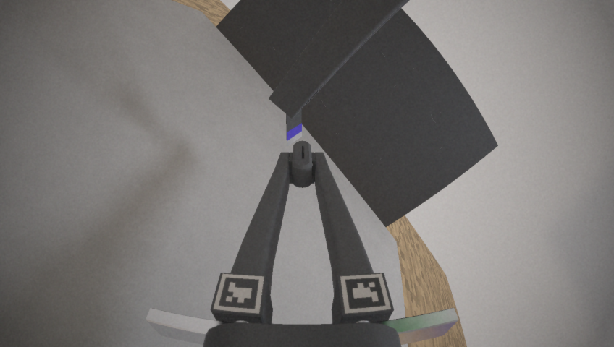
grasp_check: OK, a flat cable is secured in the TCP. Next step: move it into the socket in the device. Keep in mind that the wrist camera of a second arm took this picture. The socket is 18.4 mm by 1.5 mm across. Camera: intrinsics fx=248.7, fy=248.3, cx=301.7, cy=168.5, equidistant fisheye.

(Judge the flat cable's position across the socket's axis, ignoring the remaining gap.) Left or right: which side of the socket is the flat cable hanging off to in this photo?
left
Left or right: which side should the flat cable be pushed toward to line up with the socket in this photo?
right
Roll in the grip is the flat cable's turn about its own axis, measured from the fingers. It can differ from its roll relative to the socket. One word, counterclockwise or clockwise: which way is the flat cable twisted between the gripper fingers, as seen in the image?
clockwise
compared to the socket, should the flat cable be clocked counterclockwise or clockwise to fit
counterclockwise
